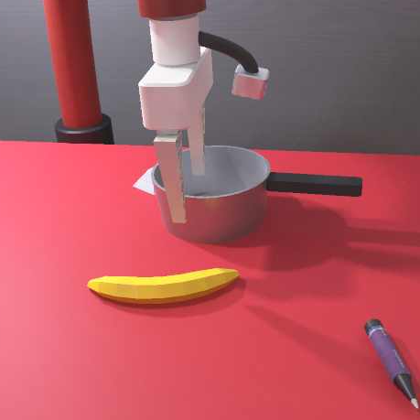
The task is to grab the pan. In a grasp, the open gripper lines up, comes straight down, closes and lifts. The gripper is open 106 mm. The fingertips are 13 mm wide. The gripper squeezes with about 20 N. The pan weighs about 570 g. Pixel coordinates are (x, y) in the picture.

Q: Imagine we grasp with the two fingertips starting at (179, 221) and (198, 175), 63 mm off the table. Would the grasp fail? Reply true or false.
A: true
